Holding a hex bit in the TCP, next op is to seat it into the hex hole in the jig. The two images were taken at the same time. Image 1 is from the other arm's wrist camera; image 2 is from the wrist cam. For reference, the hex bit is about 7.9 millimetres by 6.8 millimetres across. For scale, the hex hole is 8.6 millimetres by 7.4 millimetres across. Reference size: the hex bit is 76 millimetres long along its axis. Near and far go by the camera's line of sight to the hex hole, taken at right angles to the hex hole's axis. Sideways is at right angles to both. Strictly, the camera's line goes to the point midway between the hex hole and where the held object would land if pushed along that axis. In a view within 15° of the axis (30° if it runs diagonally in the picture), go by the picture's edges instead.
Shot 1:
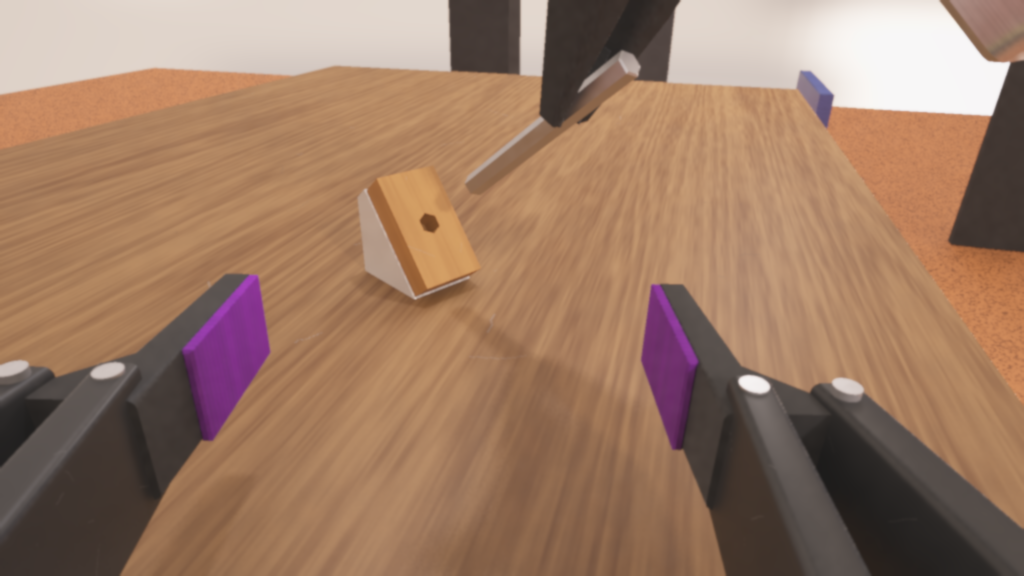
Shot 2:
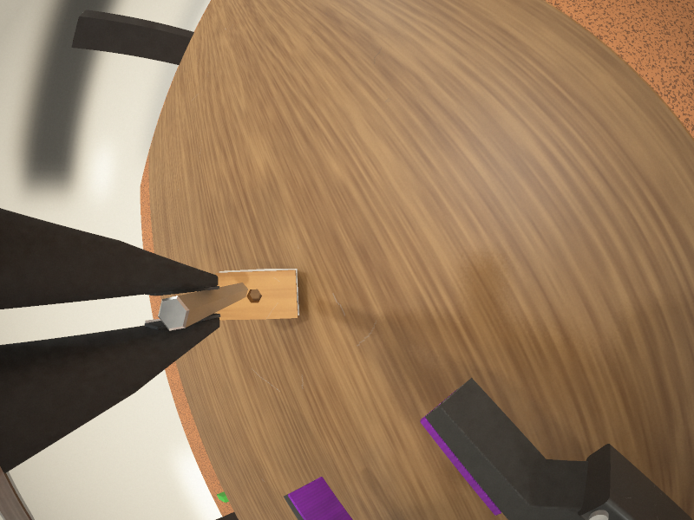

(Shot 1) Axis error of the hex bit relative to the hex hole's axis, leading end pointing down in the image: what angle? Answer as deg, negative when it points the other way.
-2

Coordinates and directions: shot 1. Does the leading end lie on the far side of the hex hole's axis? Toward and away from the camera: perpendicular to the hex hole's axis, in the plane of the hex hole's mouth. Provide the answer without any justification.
yes

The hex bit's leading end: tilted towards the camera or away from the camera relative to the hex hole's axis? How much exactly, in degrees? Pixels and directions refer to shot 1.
towards, 2 degrees

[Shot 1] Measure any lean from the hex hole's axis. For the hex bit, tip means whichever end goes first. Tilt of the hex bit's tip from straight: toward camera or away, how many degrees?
Toward, 2°

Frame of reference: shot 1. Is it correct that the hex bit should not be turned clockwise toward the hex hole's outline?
No

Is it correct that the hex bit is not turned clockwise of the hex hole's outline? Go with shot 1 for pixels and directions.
Yes

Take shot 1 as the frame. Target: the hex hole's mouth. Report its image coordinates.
(429,223)

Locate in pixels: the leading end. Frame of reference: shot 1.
(473,186)

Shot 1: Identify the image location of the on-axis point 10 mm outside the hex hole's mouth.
(441,212)

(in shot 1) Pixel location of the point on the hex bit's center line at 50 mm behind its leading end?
(565,114)

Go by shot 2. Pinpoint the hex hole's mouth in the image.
(254,296)

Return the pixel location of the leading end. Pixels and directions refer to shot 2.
(240,290)

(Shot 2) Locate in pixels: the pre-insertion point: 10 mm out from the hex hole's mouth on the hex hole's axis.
(251,298)

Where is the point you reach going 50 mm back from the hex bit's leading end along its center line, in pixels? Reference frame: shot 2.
(208,301)

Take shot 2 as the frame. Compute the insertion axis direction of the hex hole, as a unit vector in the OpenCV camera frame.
[-0.14, 0.00, 0.99]

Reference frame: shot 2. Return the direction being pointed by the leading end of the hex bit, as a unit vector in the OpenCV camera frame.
[-0.16, 0.04, 0.99]

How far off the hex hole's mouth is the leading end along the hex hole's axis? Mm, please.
26 mm

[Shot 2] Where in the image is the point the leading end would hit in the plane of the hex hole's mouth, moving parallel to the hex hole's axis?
(250,285)

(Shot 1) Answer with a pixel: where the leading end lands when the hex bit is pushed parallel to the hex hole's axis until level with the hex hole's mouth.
(439,215)
